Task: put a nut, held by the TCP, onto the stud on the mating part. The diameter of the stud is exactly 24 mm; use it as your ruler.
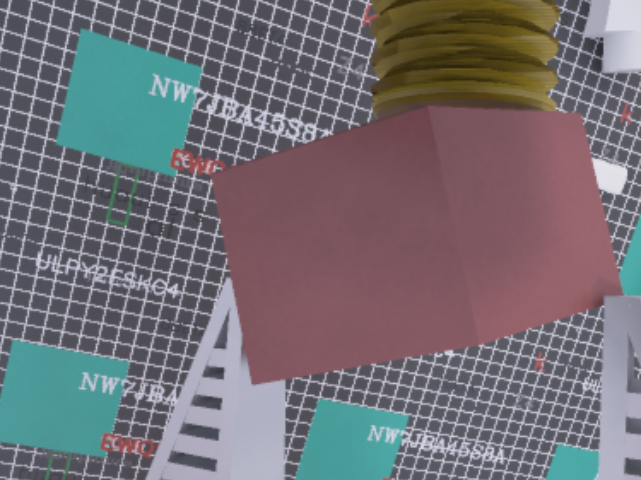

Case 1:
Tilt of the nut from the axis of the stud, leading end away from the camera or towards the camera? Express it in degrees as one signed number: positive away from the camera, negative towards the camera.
5
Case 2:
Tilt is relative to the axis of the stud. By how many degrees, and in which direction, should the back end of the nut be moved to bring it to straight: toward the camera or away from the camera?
5°, away from the camera
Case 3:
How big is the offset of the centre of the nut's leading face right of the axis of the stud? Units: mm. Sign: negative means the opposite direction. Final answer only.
-8.5
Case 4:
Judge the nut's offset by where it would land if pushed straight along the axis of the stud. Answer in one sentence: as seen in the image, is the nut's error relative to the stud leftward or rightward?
Its error is leftward.
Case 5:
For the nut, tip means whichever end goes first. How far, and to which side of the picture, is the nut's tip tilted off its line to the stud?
13° to the left
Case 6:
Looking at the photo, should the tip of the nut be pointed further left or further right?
It should be pointed further right.
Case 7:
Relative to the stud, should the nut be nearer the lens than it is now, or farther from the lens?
Farther
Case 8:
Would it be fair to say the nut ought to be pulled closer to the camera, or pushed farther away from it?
pushed
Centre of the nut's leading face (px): (393, 166)
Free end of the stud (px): (463, 118)
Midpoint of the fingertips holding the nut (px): (418, 286)
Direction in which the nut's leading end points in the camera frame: [-0.21, -0.98, 0.05]
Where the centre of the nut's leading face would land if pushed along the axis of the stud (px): (393, 109)
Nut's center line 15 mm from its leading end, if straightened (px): (391, 292)
